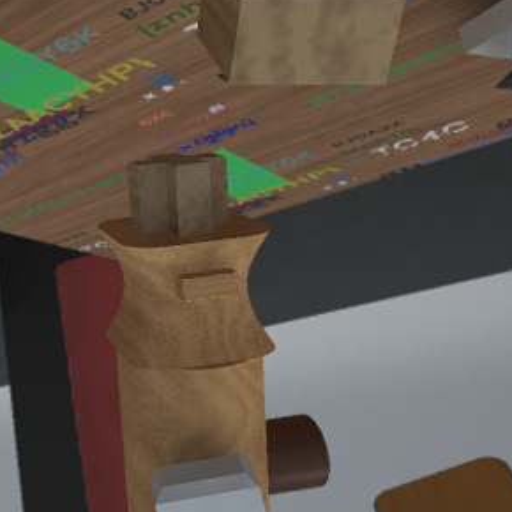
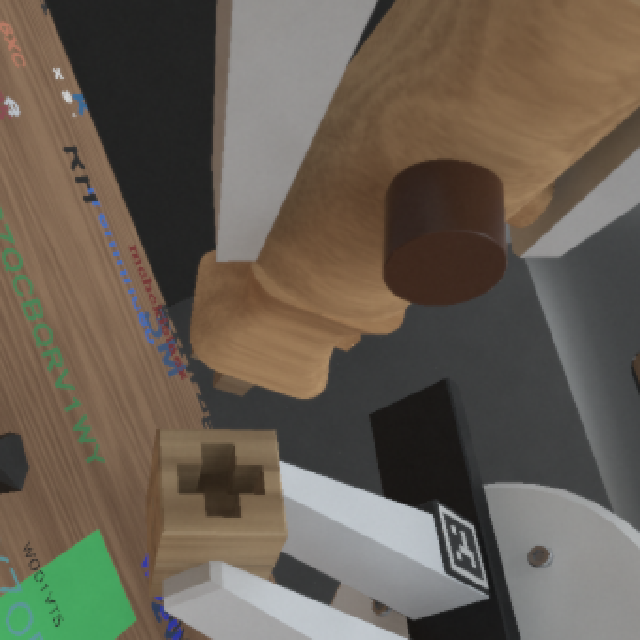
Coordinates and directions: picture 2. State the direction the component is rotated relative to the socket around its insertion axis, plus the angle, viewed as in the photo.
clockwise, 8°

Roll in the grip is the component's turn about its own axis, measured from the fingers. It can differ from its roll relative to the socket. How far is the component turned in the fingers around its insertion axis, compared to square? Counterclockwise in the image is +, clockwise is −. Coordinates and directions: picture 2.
-11°

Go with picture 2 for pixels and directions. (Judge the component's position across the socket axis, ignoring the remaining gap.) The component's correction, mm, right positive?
3.2 mm

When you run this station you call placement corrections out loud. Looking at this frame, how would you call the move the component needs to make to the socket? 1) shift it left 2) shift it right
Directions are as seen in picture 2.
2

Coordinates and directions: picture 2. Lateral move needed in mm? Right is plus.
3.2 mm

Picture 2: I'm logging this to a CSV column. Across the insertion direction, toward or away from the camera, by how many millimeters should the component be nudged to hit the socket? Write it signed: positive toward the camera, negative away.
11.6

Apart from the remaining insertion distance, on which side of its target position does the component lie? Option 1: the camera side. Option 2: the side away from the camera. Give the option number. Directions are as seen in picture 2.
2

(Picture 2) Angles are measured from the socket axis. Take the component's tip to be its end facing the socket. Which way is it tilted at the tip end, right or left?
left

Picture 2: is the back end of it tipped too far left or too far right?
right
